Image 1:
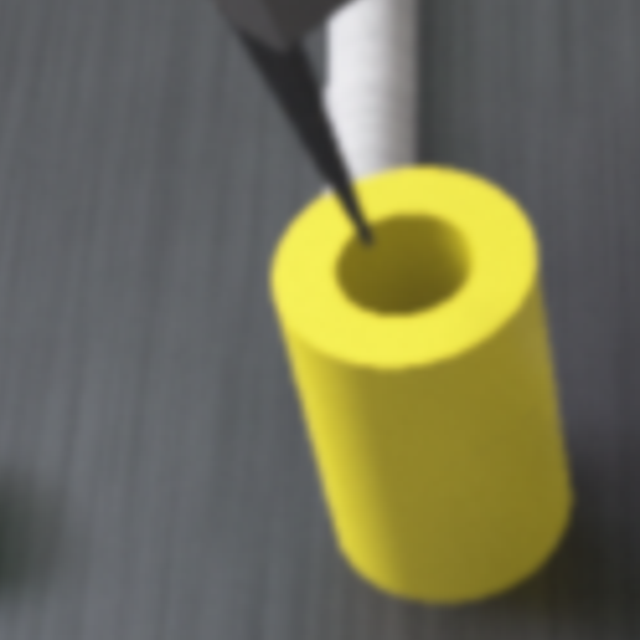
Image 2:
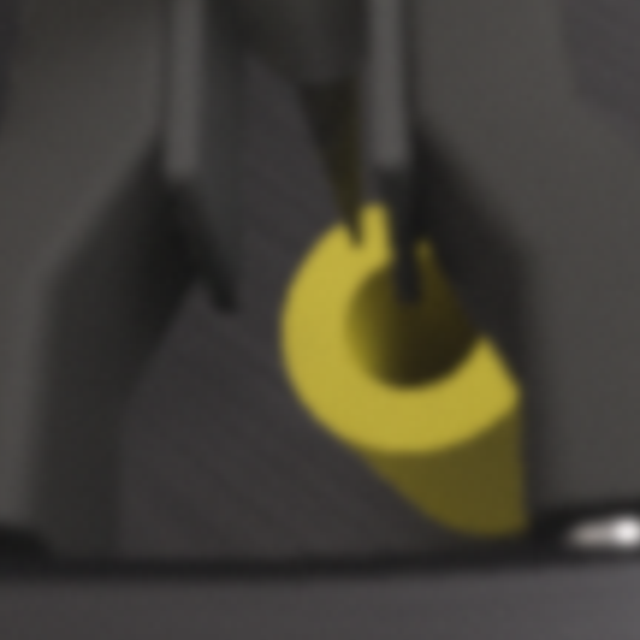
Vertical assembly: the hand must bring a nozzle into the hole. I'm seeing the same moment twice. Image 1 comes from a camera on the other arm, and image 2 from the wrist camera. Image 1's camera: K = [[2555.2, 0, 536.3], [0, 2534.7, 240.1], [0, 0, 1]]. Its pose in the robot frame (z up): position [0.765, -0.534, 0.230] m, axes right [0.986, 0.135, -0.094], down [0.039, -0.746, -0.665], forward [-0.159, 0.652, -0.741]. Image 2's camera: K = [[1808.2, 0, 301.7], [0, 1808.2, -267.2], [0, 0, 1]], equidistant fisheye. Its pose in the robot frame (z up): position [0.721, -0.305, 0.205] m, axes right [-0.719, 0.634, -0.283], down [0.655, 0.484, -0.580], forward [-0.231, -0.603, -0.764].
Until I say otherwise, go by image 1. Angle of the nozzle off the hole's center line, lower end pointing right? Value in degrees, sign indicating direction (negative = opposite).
10

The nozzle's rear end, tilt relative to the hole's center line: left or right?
Left

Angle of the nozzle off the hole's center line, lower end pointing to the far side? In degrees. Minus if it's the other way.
-6

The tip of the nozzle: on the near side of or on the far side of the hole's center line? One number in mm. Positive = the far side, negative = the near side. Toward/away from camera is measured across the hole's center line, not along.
-5.2

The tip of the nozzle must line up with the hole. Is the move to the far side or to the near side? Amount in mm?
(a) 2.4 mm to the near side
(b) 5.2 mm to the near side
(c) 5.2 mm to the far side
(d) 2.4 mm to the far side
c
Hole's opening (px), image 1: (404, 263)
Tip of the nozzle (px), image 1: (368, 242)
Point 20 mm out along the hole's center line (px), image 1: (375, 124)
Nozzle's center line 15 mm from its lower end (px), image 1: (315, 129)
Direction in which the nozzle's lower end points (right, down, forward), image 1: [0.28, 0.69, 0.67]
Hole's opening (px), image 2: (414, 321)
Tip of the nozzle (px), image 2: (357, 241)
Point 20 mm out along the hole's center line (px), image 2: (361, 252)
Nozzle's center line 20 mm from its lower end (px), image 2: (336, 135)
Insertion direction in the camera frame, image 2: [0.28, 0.58, 0.76]
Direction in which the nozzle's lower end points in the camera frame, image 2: [0.11, 0.68, 0.73]
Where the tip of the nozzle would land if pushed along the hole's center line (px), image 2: (382, 275)
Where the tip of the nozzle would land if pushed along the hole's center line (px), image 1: (382, 307)

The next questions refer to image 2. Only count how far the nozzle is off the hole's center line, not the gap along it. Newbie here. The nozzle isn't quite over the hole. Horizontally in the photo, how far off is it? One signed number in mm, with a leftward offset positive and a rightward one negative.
+3.0 mm

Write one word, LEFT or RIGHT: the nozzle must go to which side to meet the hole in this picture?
RIGHT

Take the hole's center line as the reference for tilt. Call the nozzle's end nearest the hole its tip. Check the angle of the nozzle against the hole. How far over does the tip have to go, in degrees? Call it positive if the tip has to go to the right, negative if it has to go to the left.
+10°

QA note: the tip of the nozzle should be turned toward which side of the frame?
Right
